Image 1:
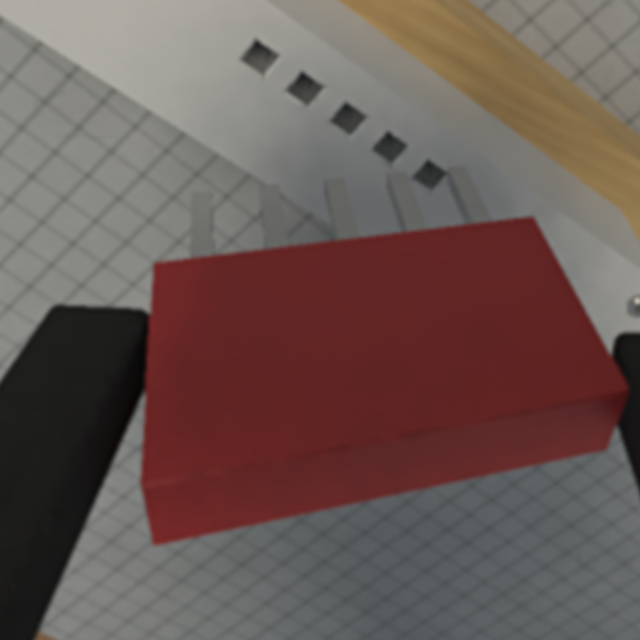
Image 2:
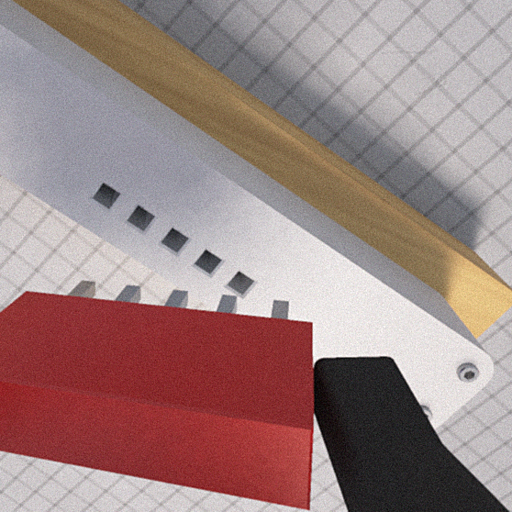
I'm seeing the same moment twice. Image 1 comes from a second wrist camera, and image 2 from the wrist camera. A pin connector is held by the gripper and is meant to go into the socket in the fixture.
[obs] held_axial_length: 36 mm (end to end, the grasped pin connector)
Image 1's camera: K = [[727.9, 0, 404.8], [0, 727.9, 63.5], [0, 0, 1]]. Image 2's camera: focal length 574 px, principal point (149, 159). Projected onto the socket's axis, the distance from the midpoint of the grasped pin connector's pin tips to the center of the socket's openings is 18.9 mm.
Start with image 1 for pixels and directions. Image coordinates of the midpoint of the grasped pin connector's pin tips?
(334, 185)
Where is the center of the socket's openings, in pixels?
(348, 120)
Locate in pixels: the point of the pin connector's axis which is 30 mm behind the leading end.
(386, 401)
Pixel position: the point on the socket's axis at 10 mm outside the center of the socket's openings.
(346, 153)
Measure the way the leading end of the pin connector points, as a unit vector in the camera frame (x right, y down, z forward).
[-0.24, -0.52, 0.82]
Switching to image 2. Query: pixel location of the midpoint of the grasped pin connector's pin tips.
(180, 297)
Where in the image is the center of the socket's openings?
(174, 241)
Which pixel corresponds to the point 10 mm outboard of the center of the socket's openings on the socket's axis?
(173, 267)
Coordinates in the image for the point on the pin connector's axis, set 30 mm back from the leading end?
(124, 401)
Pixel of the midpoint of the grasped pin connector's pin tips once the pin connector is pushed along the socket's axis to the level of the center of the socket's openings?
(181, 243)
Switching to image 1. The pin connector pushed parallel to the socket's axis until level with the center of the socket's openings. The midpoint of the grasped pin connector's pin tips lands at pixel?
(340, 117)
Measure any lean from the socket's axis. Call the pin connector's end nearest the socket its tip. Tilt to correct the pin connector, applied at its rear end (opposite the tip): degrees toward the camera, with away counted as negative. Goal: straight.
9°
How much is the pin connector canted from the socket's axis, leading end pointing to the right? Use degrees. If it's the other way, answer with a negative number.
-12
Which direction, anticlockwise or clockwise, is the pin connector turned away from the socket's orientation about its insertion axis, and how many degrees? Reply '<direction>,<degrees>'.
anticlockwise,36
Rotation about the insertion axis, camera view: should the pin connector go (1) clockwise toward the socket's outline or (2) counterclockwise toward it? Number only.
1
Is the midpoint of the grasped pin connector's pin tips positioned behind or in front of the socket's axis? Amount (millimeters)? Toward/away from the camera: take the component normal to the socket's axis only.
0 mm
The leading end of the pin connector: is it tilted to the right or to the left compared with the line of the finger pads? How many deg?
left, 15°
